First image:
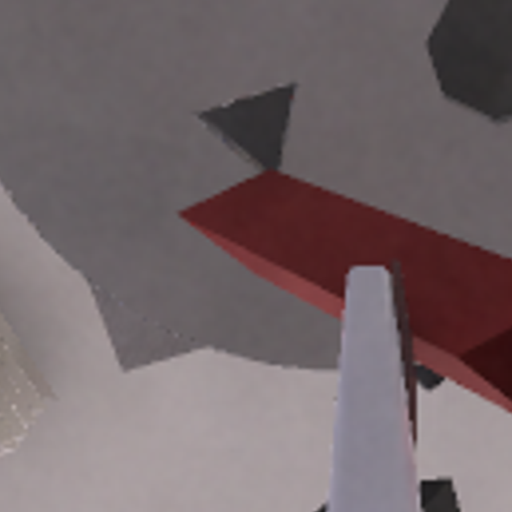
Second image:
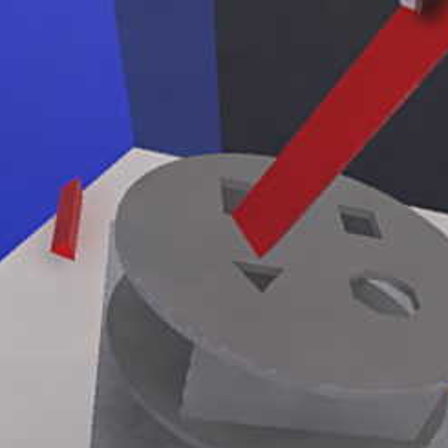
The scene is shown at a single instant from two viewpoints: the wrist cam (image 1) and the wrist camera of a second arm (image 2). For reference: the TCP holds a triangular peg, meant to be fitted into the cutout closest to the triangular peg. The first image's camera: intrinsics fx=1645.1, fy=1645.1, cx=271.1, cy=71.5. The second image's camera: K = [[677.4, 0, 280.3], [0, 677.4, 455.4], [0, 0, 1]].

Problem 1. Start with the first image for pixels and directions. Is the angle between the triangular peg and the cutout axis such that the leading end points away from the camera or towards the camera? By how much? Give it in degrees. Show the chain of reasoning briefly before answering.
Leading end at (234, 218)
50 mm back along its center line: (380, 288)
If it were straight, that would be at (216, 356)
The difference has a component of 71.7 px towards the camera
At about 7.56 px/mm, that's 71.7 / 7.56 = 9.5 mm
Its rear end leans asin(9.5 / 50) = 11° that way, so its leading end points away from the camera
=> 11° away
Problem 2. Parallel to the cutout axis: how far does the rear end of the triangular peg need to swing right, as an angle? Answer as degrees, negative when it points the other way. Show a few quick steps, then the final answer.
Leading end at (234, 218)
50 mm back along its center line: (380, 288)
If it were straight, that would be at (216, 356)
The difference has a component of 155.6 px right
At about 8.13 px/mm, that's 155.6 / 8.13 = 19.1 mm
Its rear end leans asin(19.1 / 50) = 22° that way, so its leading end points left
=> -22
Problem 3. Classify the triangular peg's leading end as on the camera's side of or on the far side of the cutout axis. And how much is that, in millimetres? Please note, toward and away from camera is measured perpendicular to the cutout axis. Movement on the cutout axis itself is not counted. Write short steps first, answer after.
The first image: leading end at (234, 218), cutout at (255, 127)
The second image: leading end at (255, 239), cutout at (259, 272)
Let g be the gap along the axis, d the offset away from the first image's camera, and s the offset to the right in the first image
s ≈ -1.5 mm
In the first image it looks 14.1 mm out along the axis: 0.28 g + 0.96 d + 0.01 s = 14.1
In the second image it looks 8.1 mm out along the axis: 0.85 g - 0.52 d - 0.1 s = 8.1
Solving: g = 15.6 mm, d = 10.2 mm
=> 10.2 mm to the far side
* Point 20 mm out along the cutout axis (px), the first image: (251, 166)
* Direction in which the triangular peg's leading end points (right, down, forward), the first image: [-0.38, -0.09, 0.92]
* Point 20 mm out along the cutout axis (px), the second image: (275, 213)
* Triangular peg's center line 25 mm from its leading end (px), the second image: (315, 170)
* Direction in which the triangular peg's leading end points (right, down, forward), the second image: [-0.64, 0.55, 0.53]
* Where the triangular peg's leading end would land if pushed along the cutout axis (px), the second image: (243, 286)
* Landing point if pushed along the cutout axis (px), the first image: (238, 186)
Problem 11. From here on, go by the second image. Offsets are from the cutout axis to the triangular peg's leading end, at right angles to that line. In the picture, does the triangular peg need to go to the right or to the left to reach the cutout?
It needs to go to the right.
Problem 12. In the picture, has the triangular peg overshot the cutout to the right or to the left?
It has overshot to the left.
